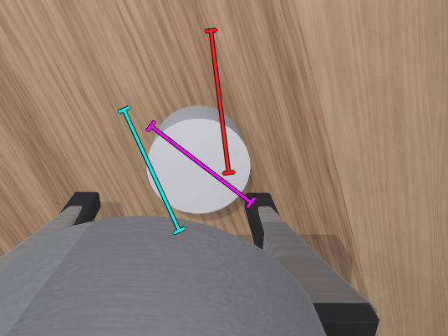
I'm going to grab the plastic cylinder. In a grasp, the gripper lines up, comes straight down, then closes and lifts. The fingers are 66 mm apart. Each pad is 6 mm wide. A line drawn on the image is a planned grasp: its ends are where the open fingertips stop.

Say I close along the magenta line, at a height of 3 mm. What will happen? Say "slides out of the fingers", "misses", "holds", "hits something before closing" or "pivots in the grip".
holds
